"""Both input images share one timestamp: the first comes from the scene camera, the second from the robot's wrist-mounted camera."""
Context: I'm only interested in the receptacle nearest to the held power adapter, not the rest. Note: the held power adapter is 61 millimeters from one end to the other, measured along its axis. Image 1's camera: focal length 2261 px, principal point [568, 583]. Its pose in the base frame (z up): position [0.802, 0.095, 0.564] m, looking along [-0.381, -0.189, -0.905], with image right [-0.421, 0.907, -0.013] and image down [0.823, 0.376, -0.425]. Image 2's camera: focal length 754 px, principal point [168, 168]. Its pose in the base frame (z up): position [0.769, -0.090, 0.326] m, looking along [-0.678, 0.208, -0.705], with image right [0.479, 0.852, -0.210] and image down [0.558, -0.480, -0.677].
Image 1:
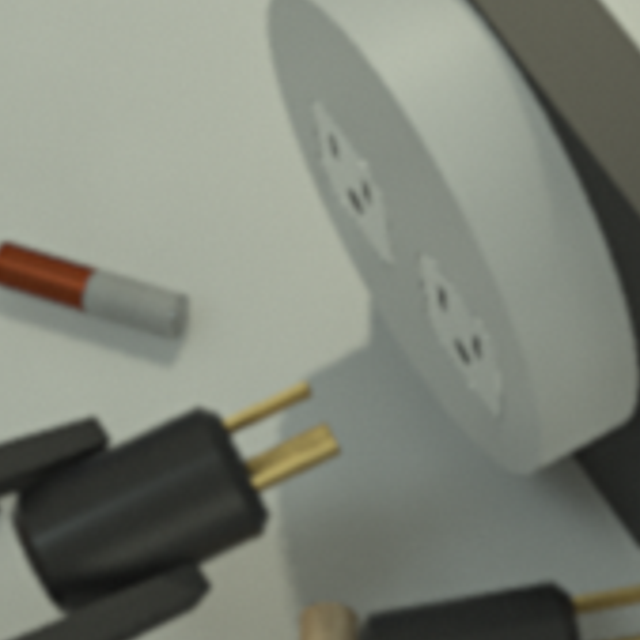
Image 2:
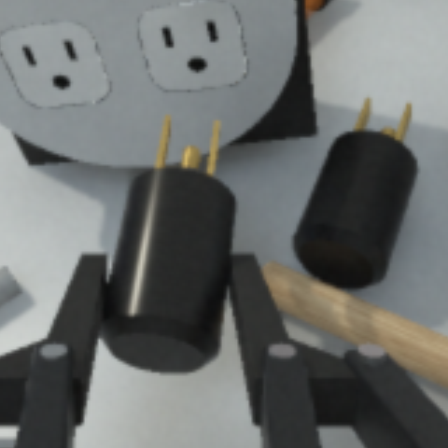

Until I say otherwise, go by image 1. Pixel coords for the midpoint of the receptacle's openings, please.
[460, 336]
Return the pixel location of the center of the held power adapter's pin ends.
[328, 424]
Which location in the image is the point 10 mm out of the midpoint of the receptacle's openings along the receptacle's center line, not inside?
[415, 360]
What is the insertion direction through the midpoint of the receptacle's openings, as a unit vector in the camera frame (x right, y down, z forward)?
[0.85, -0.48, 0.22]
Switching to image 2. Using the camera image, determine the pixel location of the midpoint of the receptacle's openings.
[193, 48]
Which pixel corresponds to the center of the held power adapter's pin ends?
[192, 136]
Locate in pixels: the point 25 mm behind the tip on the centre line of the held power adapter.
[179, 216]
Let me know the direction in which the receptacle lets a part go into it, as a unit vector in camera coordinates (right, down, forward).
[0.06, -0.73, 0.68]
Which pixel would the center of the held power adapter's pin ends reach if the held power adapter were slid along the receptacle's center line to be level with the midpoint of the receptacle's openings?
[196, 65]
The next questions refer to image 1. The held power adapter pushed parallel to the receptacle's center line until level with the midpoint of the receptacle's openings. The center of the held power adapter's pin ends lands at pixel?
[462, 352]
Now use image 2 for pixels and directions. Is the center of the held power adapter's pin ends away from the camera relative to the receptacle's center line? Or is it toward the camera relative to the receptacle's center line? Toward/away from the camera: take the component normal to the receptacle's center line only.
Away
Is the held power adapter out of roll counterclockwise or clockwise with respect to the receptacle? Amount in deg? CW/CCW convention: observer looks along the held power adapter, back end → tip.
12° clockwise
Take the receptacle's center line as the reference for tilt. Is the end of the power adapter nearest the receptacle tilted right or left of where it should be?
right
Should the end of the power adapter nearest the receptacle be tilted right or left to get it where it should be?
left
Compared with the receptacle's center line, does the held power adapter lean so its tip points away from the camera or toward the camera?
Toward
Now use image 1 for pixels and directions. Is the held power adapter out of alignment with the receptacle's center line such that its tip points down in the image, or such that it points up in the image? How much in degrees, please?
2° down
